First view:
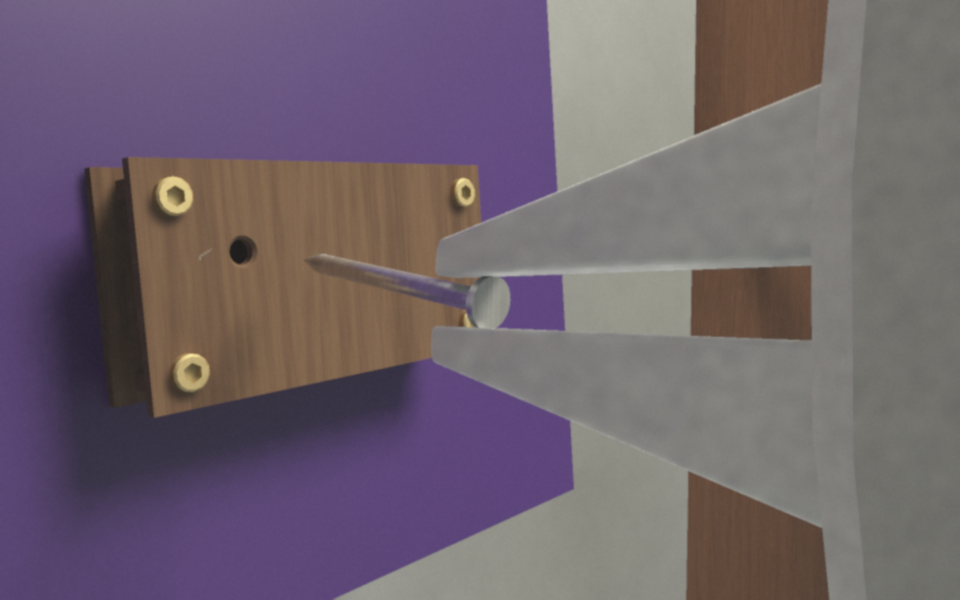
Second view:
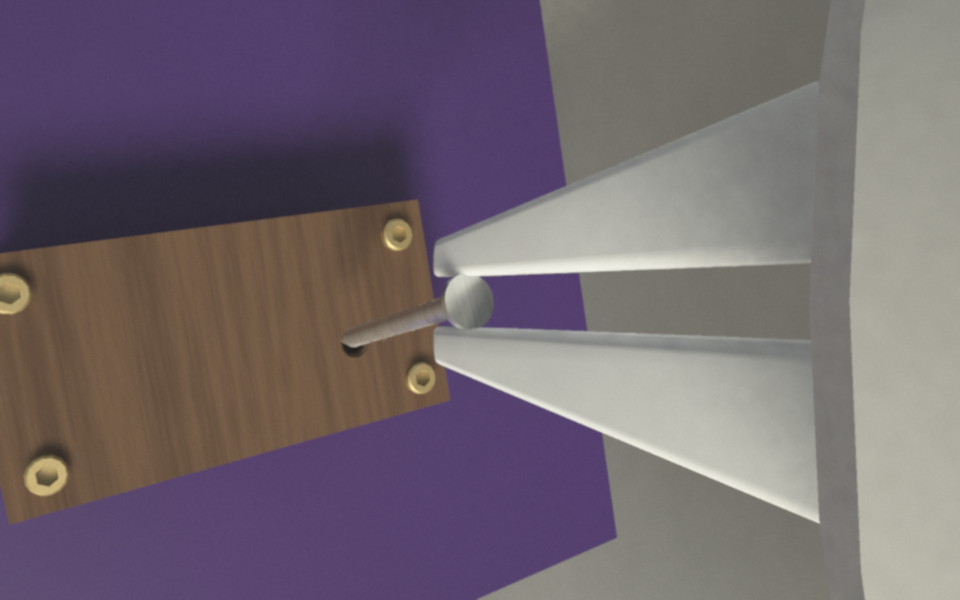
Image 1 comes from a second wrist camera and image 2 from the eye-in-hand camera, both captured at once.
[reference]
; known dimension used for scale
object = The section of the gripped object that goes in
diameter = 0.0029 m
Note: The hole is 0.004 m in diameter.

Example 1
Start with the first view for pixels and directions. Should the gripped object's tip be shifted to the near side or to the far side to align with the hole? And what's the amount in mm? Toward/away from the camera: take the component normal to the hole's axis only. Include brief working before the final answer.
The first view: tip at [304, 259], hole at [242, 251]
The second view: tip at [342, 340], hole at [355, 342]
Let g be the gap along the axis, d the offset away from the first view's camera, and s the offset downward in the first view
s ≈ 1.7 mm
In the first view it looks 8.8 mm out along the axis: 0.5 g + 0.86 d - 0.01 s = 8.8
In the second view it looks -2.0 mm out along the axis: 0.39 g - 0.89 d - 0.25 s = -2.0
Solving: g = 8.3 mm, d = 5.4 mm
Answer: Near side, 5.4 mm
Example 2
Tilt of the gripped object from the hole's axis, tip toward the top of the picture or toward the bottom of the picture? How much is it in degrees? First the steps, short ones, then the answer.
Tip at [304, 259]
30 mm back along its center line: [438, 291]
If it were straight, that would be at [443, 254]
The difference has a component of 36.5 px toward the bottom of the picture
At about 8.0 px/mm, that's 36.5 / 8.0 = 4.6 mm
Its tail end leans asin(4.6 / 30) = 9° that way, so its tip points toward the top of the picture
Answer: Up, 9°
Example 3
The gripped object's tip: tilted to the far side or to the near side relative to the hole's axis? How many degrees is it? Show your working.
Tip at [304, 259]
30 mm back along its center line: [438, 291]
If it were straight, that would be at [443, 254]
The difference has a component of 4.4 px to the near side
At about 5.78 px/mm, that's 4.4 / 5.78 = 0.8 mm
Its tail end leans asin(0.8 / 30) = 2° that way, so its tip points to the far side
Answer: Far side, 2°
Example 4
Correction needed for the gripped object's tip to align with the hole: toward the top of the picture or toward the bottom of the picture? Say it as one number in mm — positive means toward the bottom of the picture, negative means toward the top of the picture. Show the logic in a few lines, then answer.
Tip at [304, 259], hole at [242, 251]
Gap along the axis ≈ 8.3 mm
Pushed straight in, it lands at [274, 261]
Its miss has a component of 10.8 px toward the bottom of the picture
Scale that way ≈ 6.46 px/mm
Offset = 10.8 / 6.46 = 1.7 mm
Answer: -1.7
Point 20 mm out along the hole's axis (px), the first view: [320, 247]
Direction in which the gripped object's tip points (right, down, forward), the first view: [-0.71, -0.17, 0.69]
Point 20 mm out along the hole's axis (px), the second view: [408, 348]
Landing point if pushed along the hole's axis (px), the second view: [323, 338]
